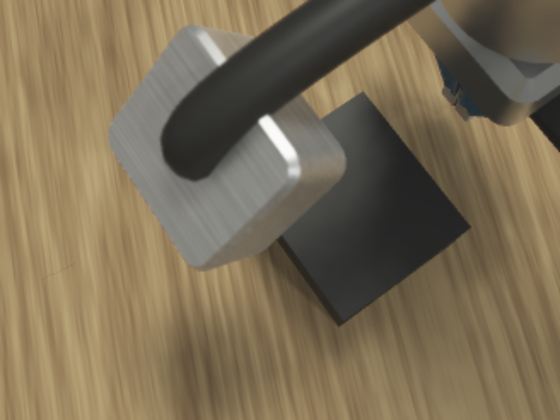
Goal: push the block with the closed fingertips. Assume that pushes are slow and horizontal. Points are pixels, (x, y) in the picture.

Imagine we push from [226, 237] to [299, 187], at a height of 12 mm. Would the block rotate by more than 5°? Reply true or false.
true
